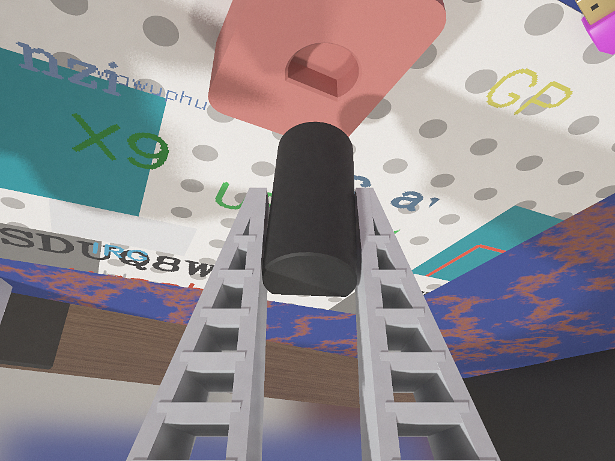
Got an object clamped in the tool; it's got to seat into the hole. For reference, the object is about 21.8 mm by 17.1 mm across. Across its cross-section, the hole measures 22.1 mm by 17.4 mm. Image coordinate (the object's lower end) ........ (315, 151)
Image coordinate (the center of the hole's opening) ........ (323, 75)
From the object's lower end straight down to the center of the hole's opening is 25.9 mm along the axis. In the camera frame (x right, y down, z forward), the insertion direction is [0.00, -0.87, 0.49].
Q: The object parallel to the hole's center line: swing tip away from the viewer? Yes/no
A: no

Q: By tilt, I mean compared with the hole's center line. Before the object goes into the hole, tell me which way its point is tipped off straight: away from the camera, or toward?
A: Away

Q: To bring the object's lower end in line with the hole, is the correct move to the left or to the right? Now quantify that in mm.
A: 2.7 mm right

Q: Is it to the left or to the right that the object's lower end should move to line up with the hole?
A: right

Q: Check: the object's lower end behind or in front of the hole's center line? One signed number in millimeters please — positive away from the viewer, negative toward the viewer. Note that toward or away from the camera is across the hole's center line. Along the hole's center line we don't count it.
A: 4.8

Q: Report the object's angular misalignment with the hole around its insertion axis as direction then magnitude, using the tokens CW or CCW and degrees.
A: CCW 28

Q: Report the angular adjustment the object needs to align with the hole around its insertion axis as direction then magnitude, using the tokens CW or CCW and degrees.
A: CW 28

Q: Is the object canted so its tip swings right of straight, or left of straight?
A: Right

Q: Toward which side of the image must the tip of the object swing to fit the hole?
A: Left

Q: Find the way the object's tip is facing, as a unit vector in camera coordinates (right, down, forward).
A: [0.04, -0.77, 0.63]

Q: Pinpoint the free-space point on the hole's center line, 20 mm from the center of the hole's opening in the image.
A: (324, 124)

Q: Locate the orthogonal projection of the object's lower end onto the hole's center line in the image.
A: (324, 140)

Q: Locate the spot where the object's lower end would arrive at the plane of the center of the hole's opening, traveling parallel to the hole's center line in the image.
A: (314, 88)

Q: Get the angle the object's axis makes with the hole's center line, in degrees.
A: 10
